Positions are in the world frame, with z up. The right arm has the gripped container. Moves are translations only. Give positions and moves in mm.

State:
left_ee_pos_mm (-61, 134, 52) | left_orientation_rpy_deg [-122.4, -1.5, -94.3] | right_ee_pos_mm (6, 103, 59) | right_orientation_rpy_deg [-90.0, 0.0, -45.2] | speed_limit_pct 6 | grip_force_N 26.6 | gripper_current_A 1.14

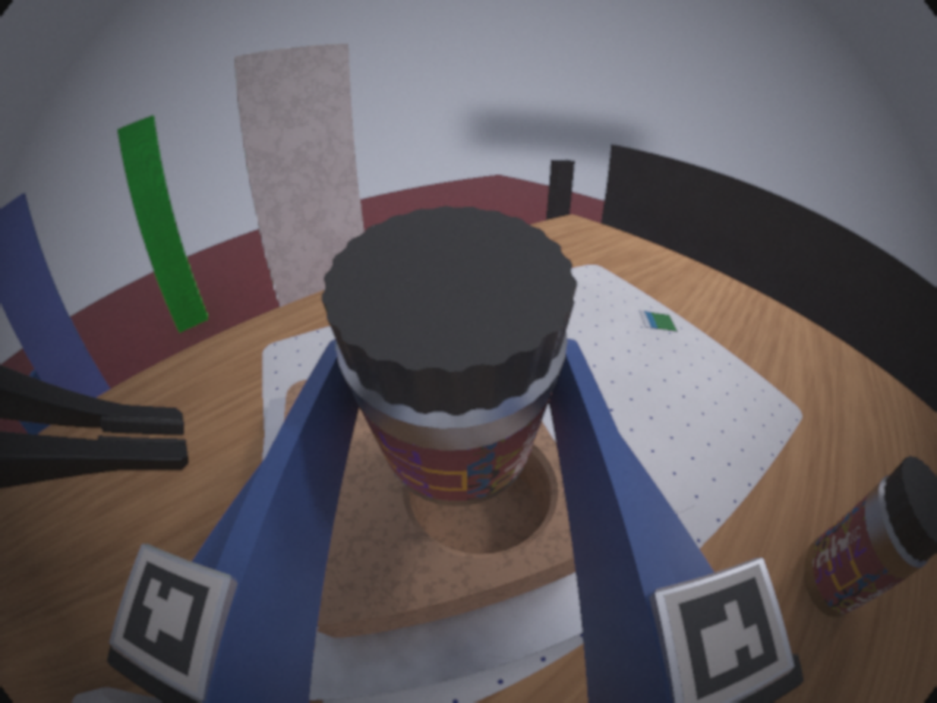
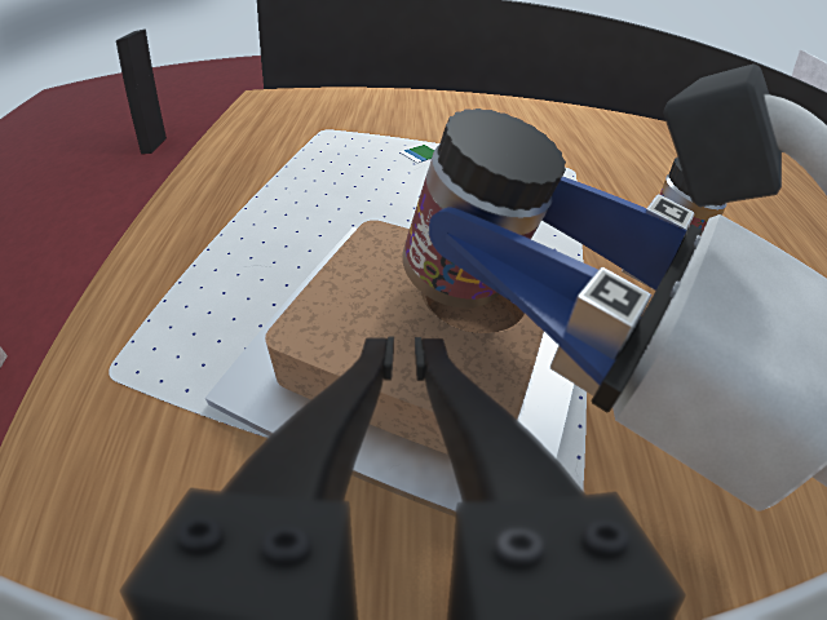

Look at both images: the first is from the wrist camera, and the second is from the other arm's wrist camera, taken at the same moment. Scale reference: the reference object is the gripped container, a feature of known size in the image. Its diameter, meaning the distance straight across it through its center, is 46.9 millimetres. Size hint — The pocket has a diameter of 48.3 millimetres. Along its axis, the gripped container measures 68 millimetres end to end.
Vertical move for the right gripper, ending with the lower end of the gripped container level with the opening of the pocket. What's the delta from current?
(0, 0, -13)
